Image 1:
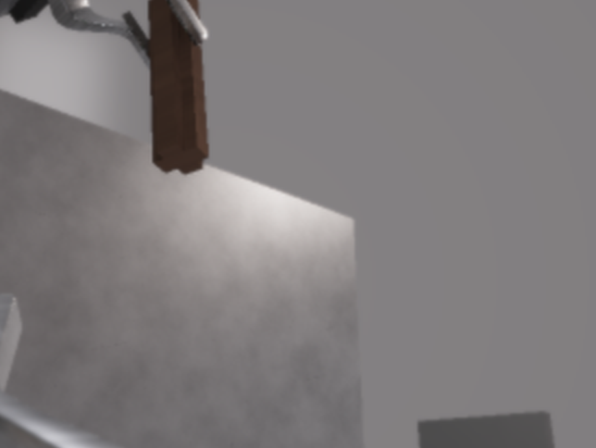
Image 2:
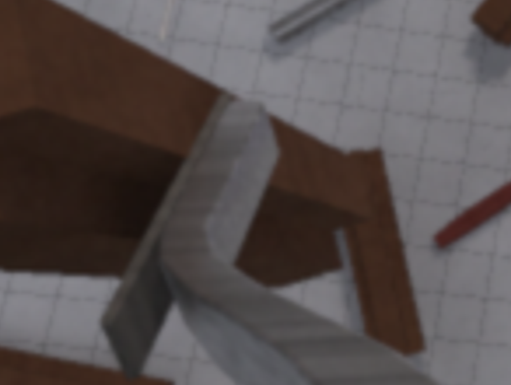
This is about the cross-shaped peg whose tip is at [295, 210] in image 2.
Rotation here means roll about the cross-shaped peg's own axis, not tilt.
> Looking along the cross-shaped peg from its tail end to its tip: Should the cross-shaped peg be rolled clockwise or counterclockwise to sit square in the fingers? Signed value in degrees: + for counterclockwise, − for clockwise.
-15
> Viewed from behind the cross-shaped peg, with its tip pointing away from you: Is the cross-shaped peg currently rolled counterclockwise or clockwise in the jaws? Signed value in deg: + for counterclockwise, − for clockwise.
15
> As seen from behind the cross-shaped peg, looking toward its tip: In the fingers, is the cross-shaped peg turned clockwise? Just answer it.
No
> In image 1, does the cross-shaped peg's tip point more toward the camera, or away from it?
Toward
